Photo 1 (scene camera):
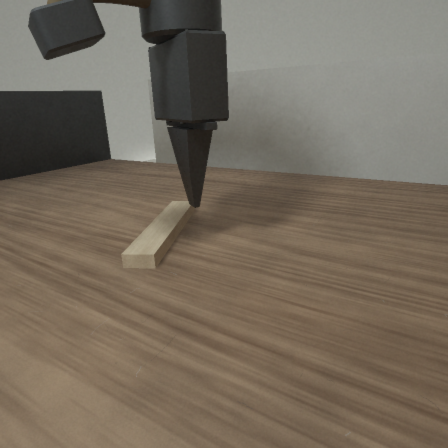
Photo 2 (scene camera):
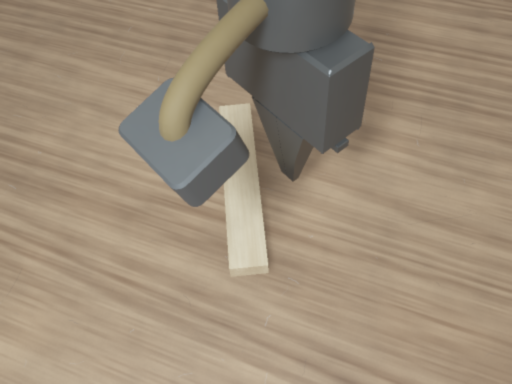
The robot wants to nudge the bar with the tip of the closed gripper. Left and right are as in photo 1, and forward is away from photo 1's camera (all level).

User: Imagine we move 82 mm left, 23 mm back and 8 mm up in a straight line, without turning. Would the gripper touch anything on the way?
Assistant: No.
